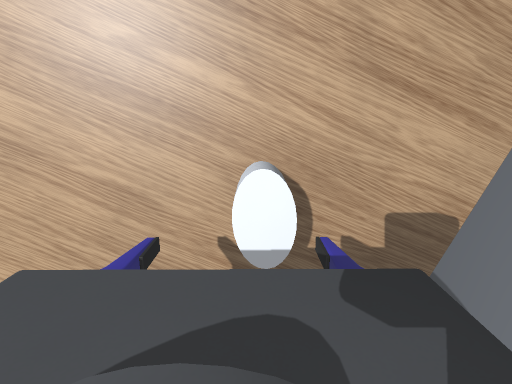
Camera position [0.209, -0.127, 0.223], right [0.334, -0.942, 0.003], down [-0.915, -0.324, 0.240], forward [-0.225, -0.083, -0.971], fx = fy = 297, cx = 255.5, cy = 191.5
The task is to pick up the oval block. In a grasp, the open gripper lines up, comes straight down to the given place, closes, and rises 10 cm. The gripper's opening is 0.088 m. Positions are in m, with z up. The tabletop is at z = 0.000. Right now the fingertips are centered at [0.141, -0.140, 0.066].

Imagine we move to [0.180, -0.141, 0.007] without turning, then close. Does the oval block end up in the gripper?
No

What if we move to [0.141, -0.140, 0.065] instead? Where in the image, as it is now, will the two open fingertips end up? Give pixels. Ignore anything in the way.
[160, 242] and [314, 242]

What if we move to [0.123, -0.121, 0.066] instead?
[119, 261] and [272, 260]

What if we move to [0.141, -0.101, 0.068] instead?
[90, 222] and [250, 222]

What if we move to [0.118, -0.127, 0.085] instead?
[111, 289] and [281, 288]
